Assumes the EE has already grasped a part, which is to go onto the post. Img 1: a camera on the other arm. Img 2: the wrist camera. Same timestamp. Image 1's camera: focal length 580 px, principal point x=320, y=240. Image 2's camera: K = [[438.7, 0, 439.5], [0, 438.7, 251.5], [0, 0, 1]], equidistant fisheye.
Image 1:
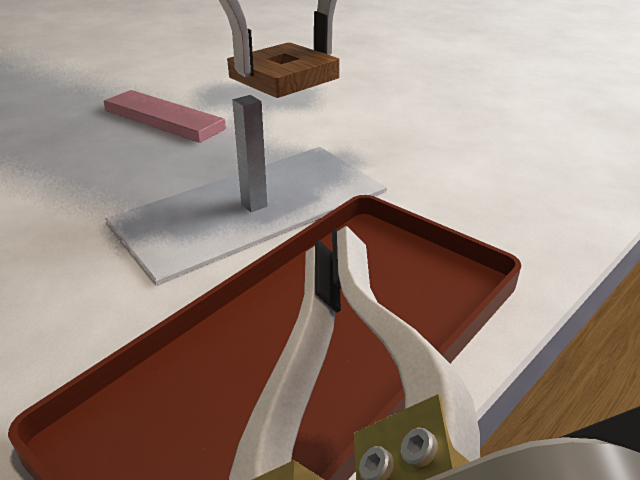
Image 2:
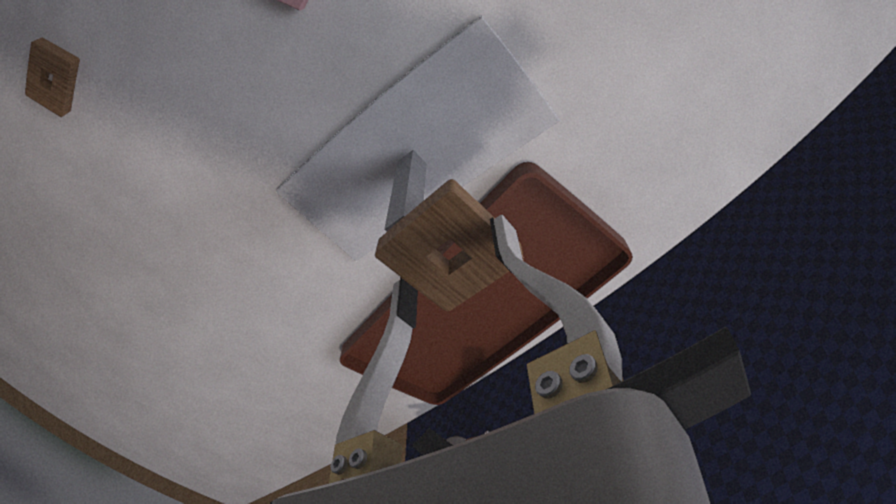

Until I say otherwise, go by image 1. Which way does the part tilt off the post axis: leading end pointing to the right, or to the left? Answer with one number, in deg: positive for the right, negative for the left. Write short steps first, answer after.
Leading end at x=284, y=77
10 mm back along its center line: x=282, y=56
If it were straight, that would be at x=283, y=56
The difference has a component of 0.4 px to the left
At about 2.19 px/mm, that's 0.4 / 2.19 = 0.2 mm
Its tail end leans asin(0.2 / 10) = 1° that way, so its leading end points to the right
=> +1
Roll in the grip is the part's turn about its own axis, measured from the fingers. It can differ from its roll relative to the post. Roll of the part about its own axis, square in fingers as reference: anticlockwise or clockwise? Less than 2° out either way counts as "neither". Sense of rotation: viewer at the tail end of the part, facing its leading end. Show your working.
Across its leading end, its midline runs from x=251, y=87 to x=314, y=68
Square in the fingers, that would run from x=249, y=86 to x=316, y=69
So it's rolled about 5° anticlockwise
=> Anticlockwise
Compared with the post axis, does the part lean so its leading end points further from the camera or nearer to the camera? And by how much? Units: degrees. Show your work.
Leading end at x=284, y=77
10 mm back along its center line: x=282, y=56
If it were straight, that would be at x=283, y=56
The difference has a component of 0.1 px further from the camera
At about 0.72 px/mm, that's 0.1 / 0.72 = 0.1 mm
Its tail end leans asin(0.1 / 10) = 1° that way, so its leading end points nearer to the camera
=> Nearer, 1°
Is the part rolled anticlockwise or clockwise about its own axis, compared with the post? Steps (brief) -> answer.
Across its leading end, its midline runs from x=251, y=87 to x=314, y=68
Matched to the post, that would run from x=249, y=86 to x=316, y=69
So it's rolled about 5° anticlockwise
=> Anticlockwise
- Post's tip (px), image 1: x=246, y=100
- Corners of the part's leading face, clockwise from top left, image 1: x=227, y=77, x=289, y=59, x=341, y=78, x=277, y=98
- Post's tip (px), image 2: x=402, y=230
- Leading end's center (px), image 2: x=449, y=242
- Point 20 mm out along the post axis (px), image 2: x=398, y=264
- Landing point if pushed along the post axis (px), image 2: x=449, y=226
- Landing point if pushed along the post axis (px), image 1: x=284, y=99
